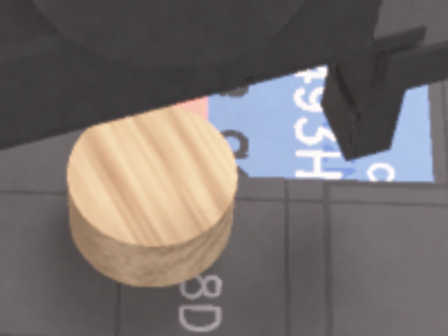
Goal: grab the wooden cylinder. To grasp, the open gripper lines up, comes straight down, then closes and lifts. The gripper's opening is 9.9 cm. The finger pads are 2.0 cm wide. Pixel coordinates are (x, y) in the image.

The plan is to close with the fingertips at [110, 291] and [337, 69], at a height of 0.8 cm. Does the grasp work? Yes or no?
Yes
